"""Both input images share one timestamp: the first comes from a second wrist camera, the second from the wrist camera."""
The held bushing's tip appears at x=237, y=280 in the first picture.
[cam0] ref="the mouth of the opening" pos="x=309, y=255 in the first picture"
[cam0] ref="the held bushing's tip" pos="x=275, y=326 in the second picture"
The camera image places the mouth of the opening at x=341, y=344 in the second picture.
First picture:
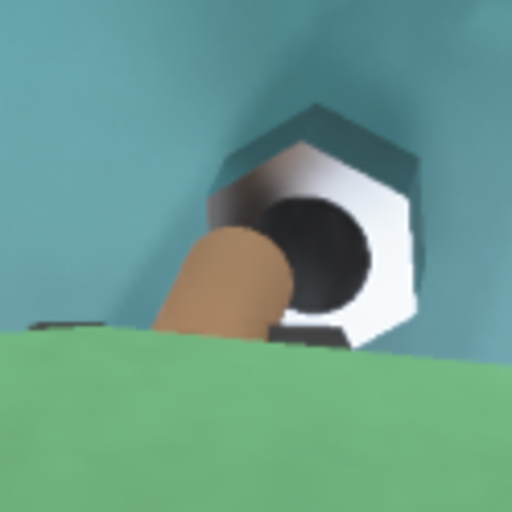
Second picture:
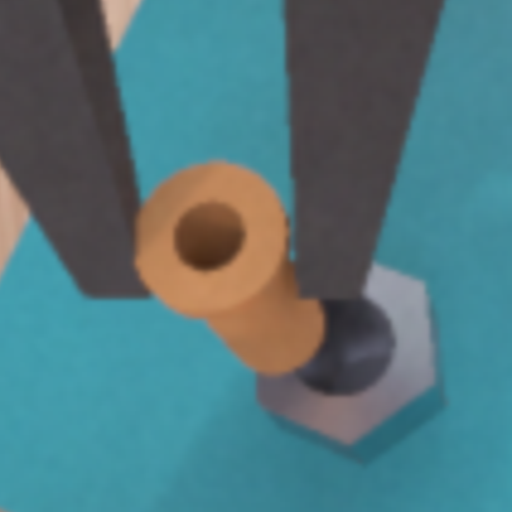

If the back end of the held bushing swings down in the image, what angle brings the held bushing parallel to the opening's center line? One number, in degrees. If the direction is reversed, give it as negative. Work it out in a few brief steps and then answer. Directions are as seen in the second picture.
Leading end at x=275, y=326
20 mm back along its center line: x=220, y=251
If it were straight, that would be at x=220, y=250
The difference has a component of 1.2 px down in the image
At about 12.16 px/mm, that's 1.2 / 12.16 = 0.1 mm
Its back end leans asin(0.1 / 20) = 0° that way
Answer: 0
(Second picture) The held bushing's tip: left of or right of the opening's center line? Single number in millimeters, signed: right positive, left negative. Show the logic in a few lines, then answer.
Leading end at x=275, y=326, opening at x=341, y=344
Gap along the axis ≈ 6.2 mm
Pushed straight in, it lands at x=289, y=345
Its miss has a component of 51.6 px left
Scale that way ≈ 10.5 px/mm
Offset = 51.6 / 10.5 = 4.9 mm
Answer: -4.9
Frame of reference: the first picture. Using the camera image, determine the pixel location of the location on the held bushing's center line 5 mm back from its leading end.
x=226, y=308
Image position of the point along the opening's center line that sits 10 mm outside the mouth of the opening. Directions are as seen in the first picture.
x=291, y=308
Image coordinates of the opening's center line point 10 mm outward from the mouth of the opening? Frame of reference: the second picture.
x=321, y=311
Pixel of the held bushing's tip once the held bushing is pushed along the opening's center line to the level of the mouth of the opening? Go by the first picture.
x=250, y=249
